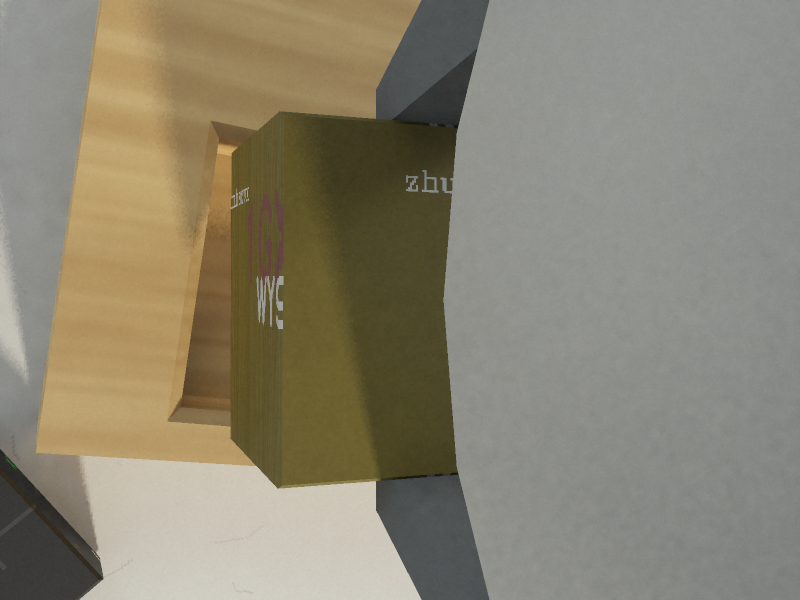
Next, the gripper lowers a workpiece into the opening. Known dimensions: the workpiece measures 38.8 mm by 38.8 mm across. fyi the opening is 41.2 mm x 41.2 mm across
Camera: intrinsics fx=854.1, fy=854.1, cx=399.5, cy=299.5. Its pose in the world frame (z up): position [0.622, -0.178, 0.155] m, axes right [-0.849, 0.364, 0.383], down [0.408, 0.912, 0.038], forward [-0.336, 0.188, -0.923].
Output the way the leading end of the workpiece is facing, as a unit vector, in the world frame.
[-0.03, 0.03, -1.00]
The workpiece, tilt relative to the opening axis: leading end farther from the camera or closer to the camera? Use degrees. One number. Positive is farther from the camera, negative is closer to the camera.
+2
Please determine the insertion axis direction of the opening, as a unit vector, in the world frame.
[0.00, 0.00, -1.00]
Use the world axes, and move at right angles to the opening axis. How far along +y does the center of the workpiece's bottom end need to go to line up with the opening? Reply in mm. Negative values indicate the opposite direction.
-1
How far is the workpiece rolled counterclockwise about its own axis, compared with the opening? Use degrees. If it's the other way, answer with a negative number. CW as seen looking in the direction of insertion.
+8
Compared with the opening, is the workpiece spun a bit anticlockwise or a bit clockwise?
anticlockwise
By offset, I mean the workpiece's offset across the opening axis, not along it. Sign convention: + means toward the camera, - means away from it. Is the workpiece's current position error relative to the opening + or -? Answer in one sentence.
The error is -.
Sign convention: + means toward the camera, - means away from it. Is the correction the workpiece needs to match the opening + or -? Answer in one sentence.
The correction is +.
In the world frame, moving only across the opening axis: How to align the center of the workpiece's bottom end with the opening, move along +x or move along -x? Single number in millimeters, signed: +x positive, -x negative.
0
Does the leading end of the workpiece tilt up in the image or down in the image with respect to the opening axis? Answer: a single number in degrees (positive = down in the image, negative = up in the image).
+1
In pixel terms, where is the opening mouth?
(332, 291)
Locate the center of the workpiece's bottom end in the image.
(365, 296)
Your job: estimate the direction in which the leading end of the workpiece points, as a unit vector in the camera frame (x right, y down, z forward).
[-0.35, -0.02, 0.94]
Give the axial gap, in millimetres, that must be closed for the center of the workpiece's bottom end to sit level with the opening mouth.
14 mm
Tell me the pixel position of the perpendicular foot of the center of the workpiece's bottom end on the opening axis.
(361, 294)
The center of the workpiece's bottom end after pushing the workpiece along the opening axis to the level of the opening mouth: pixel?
(336, 293)
